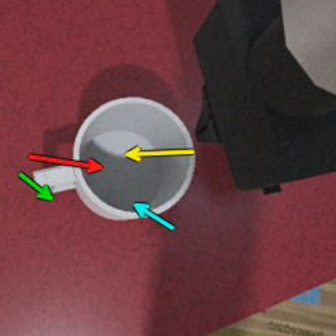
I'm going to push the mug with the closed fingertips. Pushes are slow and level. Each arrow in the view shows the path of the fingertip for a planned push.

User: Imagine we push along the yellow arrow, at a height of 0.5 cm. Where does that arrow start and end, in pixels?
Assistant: From (192, 151) to (127, 154)

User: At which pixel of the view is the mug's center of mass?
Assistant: (117, 168)

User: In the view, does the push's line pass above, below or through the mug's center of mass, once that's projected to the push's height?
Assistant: Above it

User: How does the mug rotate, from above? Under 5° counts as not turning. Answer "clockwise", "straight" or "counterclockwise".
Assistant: counterclockwise
